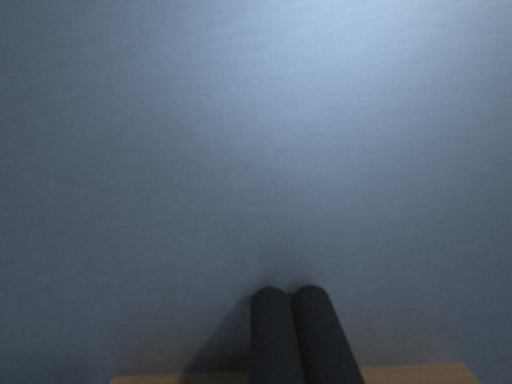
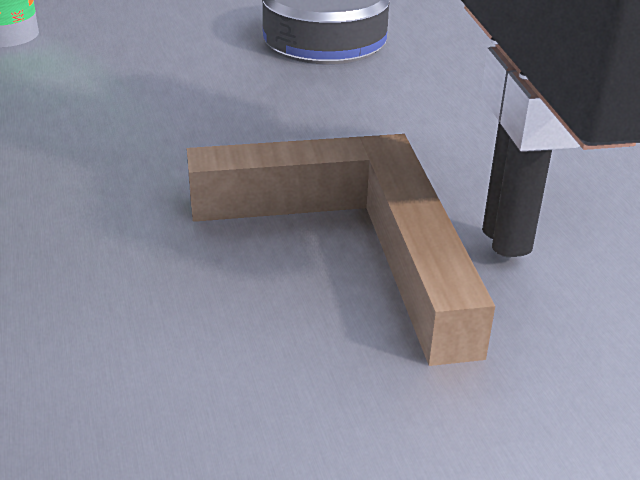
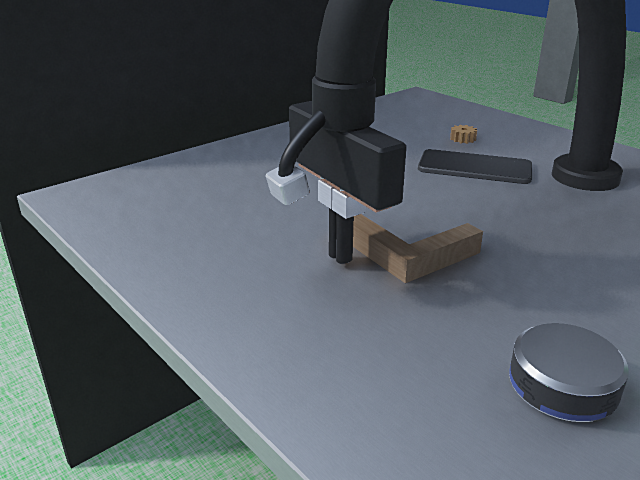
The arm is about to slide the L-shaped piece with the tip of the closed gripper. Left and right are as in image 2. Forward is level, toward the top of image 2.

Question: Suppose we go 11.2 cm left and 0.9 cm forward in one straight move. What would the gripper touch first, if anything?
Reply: The L-shaped piece
